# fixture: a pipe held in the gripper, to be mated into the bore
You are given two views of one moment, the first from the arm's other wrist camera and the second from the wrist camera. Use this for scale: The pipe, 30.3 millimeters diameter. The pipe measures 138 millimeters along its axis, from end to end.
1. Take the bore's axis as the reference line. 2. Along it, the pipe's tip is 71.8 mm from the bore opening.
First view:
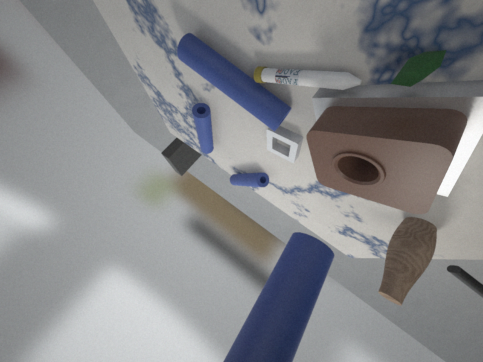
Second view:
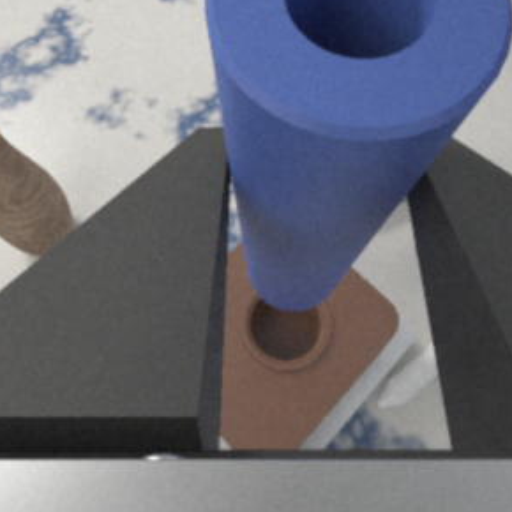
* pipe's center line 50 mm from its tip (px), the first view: (278, 317)
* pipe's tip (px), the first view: (311, 245)
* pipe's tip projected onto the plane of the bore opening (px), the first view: (355, 171)
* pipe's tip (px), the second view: (293, 262)
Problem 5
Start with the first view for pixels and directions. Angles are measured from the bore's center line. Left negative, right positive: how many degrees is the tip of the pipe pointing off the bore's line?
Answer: -4°
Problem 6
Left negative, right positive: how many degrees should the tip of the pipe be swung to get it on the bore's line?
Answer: 4°
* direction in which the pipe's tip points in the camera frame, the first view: [0.56, -0.70, 0.44]
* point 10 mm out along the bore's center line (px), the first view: (350, 180)
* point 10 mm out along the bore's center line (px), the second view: (286, 315)
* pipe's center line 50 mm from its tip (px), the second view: (302, 223)
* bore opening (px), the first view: (355, 171)
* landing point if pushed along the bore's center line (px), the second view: (286, 321)
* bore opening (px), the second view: (285, 322)
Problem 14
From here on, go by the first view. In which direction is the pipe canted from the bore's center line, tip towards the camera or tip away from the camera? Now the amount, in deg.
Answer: away, 9°
